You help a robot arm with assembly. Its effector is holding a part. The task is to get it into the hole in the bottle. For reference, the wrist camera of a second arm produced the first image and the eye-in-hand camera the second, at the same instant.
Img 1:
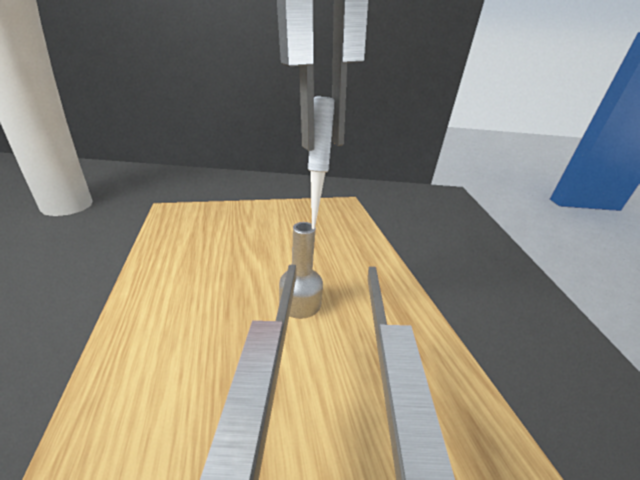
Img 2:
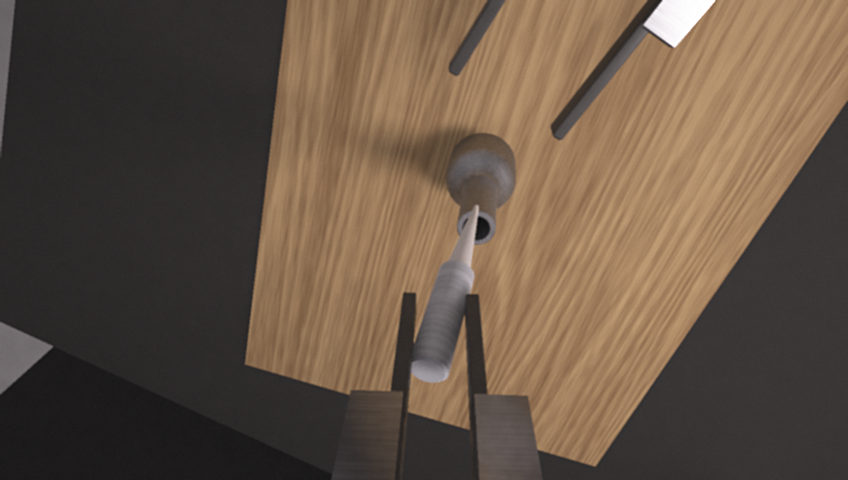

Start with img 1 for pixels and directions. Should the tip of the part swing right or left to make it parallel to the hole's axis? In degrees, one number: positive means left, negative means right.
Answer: -1
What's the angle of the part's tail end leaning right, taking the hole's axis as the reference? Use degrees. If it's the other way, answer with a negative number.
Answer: 1
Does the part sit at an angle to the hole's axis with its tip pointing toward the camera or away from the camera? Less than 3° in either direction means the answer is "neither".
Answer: toward
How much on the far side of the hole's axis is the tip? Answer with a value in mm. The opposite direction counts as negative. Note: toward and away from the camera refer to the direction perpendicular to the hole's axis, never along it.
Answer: -13
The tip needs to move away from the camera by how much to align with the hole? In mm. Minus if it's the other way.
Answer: 13
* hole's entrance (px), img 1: (304, 227)
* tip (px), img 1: (313, 228)
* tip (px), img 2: (476, 206)
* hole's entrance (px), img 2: (476, 228)
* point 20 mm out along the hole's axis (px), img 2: (474, 249)
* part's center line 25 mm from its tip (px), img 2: (465, 242)
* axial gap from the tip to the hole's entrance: 7 mm
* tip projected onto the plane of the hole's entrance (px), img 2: (477, 200)
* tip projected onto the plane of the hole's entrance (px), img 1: (312, 236)
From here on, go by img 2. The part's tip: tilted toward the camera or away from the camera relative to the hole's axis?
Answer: toward
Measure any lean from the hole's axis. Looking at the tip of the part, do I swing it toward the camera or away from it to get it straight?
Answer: Away
